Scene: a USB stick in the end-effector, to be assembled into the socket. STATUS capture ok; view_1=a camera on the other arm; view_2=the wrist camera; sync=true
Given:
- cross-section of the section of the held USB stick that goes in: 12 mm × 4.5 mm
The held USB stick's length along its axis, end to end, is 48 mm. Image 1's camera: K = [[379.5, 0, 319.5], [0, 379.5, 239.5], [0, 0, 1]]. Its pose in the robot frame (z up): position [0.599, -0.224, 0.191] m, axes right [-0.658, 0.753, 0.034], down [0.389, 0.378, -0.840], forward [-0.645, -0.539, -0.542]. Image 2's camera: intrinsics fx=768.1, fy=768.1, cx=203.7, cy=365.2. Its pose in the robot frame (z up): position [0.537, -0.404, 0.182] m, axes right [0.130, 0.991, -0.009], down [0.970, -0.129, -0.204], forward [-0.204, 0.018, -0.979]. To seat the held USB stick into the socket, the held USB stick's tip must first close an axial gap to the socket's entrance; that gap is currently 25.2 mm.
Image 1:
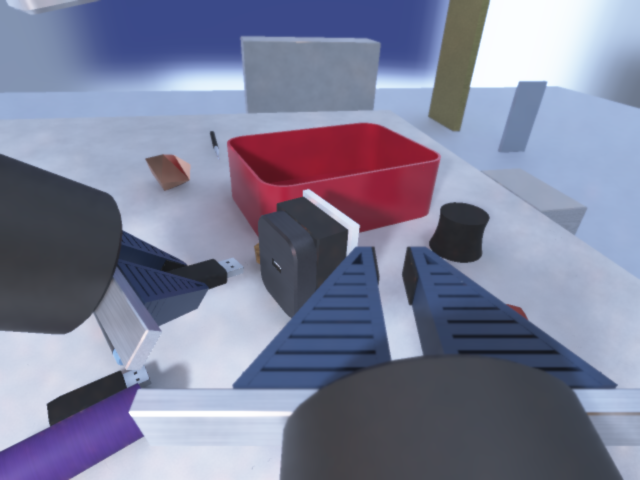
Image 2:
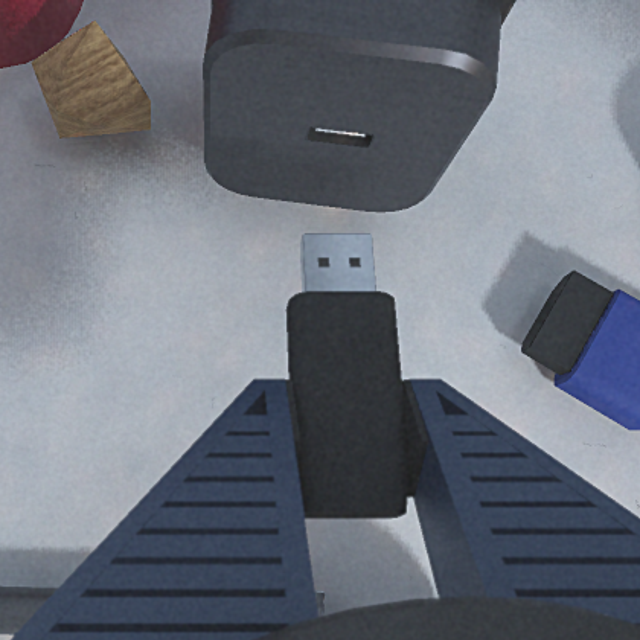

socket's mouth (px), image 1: (276, 266)
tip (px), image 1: (238, 265)
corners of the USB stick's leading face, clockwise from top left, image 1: (233, 257), (244, 266), (243, 273), (233, 263)
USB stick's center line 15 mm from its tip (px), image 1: (215, 272)
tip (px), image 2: (335, 239)
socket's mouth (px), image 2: (339, 137)
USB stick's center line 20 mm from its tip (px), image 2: (342, 346)
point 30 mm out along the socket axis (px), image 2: (322, 283)
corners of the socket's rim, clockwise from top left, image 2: (309, 127), (373, 135), (368, 147), (306, 139)
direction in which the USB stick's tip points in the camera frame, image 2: [0.00, -0.94, 0.33]
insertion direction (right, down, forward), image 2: [0.14, -0.97, 0.20]
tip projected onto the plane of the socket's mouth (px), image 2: (349, 109)
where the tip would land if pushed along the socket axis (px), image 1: (276, 252)
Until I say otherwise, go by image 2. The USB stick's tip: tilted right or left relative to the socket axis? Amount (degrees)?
8.8° left
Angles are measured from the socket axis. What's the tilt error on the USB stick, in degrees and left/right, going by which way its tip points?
8.8° left
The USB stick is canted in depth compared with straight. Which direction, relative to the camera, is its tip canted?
Away from the camera
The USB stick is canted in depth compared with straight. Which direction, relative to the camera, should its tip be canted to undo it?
Toward the camera
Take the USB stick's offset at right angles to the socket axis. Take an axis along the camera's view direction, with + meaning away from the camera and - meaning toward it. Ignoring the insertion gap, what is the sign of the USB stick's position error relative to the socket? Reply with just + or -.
-
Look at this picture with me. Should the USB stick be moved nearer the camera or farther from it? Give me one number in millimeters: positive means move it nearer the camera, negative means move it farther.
-10.4 mm
